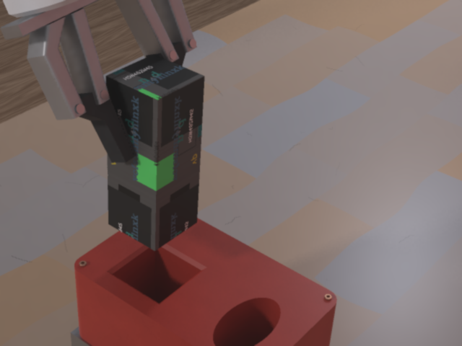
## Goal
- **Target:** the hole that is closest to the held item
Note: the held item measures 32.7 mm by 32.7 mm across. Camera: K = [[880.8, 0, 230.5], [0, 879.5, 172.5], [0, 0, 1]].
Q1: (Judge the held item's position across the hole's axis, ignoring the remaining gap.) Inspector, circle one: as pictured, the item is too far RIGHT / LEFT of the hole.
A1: Left
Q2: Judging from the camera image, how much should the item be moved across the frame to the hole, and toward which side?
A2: 2 mm toward the right
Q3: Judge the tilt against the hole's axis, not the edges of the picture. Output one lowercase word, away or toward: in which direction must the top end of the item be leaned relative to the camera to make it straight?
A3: toward
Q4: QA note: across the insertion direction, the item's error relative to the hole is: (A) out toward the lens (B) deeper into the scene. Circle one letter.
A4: B
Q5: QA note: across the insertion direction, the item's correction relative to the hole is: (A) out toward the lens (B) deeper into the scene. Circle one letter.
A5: A
